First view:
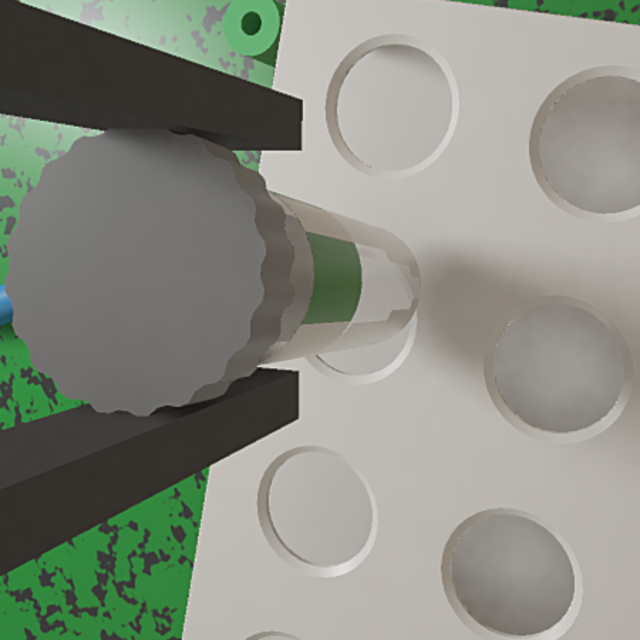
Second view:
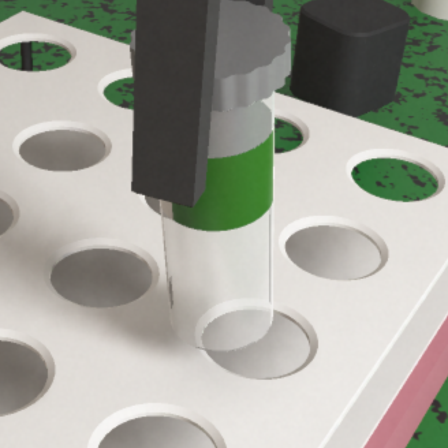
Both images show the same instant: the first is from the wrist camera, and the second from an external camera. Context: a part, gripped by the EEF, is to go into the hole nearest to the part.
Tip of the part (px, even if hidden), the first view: [364, 285]
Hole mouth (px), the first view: [351, 316]
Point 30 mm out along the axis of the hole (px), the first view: [291, 333]
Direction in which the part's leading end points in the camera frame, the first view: [0.20, 0.05, 0.98]
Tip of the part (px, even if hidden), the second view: [221, 317]
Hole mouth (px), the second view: [256, 337]
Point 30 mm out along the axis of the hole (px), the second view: [267, 250]
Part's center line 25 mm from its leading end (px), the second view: [218, 246]
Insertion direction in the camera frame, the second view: [-0.06, 0.77, 0.63]
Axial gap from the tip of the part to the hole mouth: 11.3 mm
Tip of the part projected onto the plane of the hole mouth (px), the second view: [218, 348]
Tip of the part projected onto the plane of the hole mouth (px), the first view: [383, 281]
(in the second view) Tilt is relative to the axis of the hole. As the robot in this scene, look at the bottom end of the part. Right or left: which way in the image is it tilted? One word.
right
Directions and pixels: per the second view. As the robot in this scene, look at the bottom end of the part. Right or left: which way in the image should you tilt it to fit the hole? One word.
left
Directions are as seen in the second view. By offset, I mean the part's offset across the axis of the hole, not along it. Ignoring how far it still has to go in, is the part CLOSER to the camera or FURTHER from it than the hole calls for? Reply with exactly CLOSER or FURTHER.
CLOSER
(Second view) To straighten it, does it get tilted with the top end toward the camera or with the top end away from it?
Top away
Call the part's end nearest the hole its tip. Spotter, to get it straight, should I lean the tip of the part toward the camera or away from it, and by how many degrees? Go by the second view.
Toward the camera, 5°
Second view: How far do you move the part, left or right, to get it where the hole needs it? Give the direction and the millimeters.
10.1 mm right
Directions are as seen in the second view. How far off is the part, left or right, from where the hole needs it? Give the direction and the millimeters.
10.1 mm left
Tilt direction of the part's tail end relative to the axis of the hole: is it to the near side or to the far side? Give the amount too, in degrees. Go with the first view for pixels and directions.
Near side, 6°
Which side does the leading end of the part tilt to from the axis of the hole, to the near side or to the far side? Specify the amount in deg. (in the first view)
Far side, 6°
